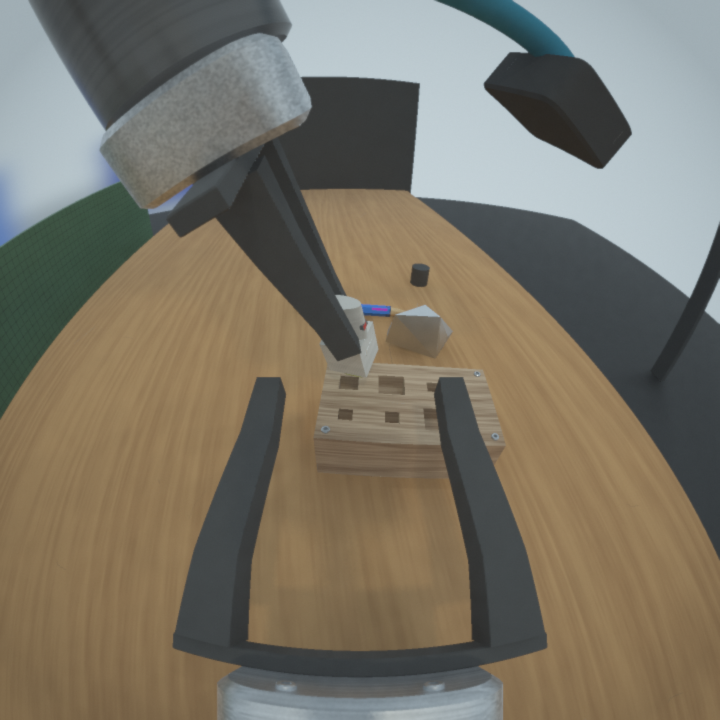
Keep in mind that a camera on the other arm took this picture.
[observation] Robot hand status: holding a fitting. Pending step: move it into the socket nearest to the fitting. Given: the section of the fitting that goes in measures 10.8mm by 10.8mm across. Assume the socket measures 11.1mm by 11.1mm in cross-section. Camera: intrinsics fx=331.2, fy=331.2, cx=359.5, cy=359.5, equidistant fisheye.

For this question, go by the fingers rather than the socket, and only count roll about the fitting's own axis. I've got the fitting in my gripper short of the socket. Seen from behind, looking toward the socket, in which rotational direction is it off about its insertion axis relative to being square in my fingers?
Clockwise

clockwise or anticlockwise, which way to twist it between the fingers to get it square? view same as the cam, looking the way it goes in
anticlockwise

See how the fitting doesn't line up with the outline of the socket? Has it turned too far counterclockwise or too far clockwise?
clockwise

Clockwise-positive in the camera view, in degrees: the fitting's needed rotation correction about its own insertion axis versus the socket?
-18°

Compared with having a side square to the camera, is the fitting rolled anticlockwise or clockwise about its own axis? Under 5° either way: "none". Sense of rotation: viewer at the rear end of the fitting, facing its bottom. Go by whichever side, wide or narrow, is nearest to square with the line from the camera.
clockwise

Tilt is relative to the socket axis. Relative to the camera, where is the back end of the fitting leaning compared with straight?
Toward the camera

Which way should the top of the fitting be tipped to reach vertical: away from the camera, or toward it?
away

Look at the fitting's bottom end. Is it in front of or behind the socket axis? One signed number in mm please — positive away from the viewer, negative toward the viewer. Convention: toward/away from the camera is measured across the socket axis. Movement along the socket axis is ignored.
0

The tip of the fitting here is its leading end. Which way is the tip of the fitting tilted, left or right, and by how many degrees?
Right, 12 degrees

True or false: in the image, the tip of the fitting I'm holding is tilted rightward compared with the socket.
True

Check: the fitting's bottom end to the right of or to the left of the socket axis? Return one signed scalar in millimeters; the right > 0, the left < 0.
4

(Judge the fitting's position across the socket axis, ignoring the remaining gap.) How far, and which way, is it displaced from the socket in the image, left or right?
4 mm right
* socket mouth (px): (349, 382)
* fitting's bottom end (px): (357, 368)
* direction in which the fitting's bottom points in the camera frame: [0.17, 0.60, 0.78]

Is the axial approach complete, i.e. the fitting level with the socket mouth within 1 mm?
no
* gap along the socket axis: 11 mm
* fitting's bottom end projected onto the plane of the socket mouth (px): (356, 382)
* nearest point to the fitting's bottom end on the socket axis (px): (349, 367)
